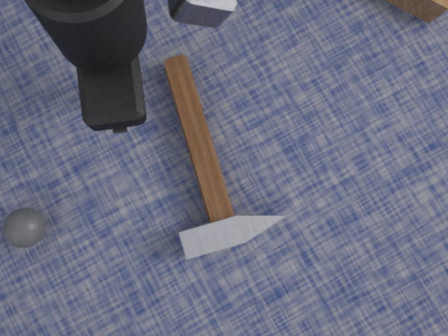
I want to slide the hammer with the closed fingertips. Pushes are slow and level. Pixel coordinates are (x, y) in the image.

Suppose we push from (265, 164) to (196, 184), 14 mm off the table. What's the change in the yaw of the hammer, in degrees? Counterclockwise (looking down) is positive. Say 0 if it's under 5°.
31
